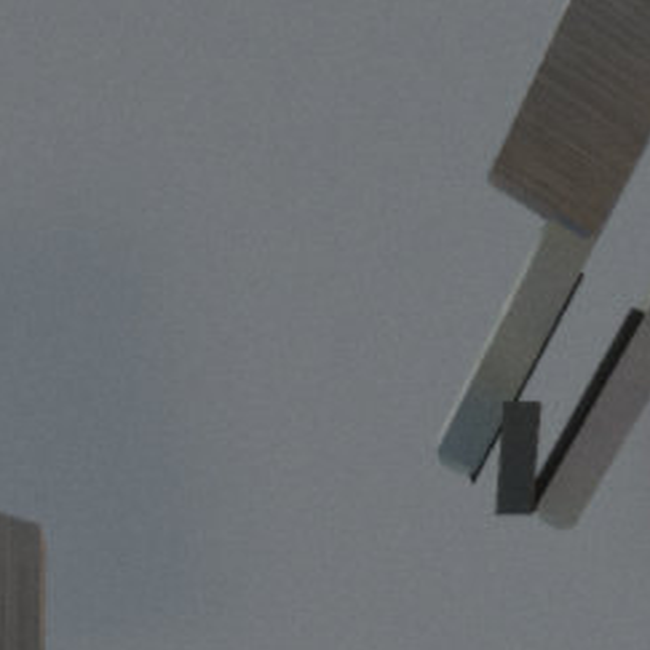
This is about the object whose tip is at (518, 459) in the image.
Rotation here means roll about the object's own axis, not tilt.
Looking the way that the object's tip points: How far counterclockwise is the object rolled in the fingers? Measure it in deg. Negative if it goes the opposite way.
-25
